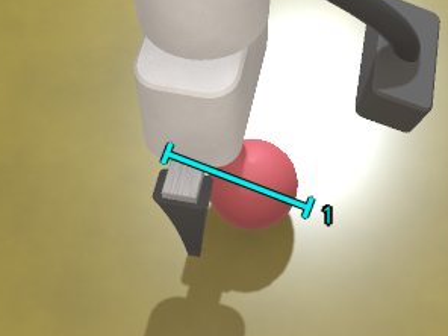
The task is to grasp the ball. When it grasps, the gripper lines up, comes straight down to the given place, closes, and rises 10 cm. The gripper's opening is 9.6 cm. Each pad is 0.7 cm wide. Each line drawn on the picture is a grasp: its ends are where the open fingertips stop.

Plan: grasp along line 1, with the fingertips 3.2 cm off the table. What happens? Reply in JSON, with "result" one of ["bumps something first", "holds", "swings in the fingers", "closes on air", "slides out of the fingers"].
{"result": "holds"}
